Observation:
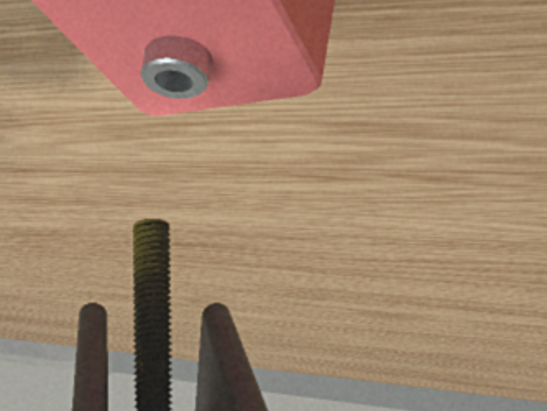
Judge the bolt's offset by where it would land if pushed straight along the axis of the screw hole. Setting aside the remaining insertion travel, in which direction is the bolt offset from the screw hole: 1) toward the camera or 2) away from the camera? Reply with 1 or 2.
1
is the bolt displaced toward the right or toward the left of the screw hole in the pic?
toward the right
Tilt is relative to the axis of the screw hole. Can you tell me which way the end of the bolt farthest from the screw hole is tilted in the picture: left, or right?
Right
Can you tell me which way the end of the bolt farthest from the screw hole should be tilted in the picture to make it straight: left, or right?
Left
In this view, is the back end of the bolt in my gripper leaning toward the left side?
No
